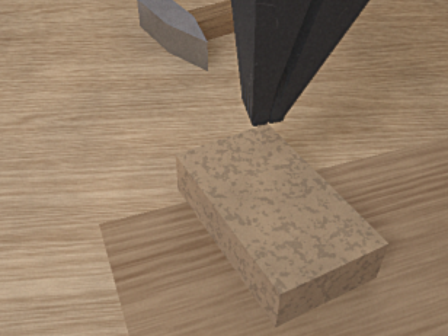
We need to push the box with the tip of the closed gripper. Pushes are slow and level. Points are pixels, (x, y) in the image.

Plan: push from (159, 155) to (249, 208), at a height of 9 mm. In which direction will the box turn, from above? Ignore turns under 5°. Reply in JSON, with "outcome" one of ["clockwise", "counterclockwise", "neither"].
{"outcome": "neither"}
